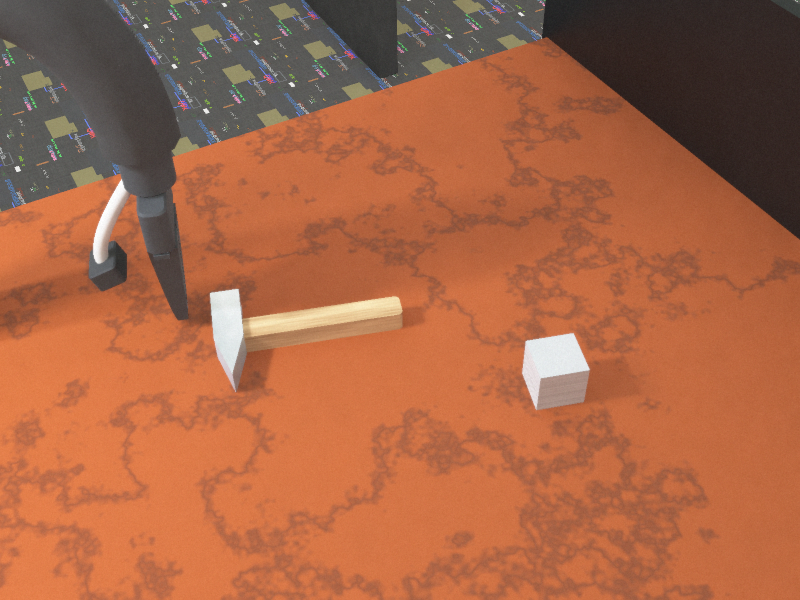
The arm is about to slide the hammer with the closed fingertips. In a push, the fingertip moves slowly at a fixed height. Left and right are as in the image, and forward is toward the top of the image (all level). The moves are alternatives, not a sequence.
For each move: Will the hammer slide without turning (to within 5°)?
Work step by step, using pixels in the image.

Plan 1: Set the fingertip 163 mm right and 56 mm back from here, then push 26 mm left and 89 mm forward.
Center of mass: (237, 331)
Path: (334, 352) to (314, 291)
Looking along the push, its line passes 90 mm right of the center of mass.
Pushing on the right turns it counterclockwise.
Answer: No

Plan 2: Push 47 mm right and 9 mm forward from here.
Center of mass: (237, 331)
Path: (183, 314) to (228, 308)
Looking along the push, its line passes 42 mm left of the center of mass.
Pushing on the left turns it clockwise.
Answer: No

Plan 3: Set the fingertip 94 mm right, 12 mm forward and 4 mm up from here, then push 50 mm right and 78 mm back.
Center of mass: (237, 331)
Path: (272, 302) to (315, 358)
Looking along the push, its line passes 50 mm left of the center of mass.
Pushing on the left turns it clockwise.
Answer: No
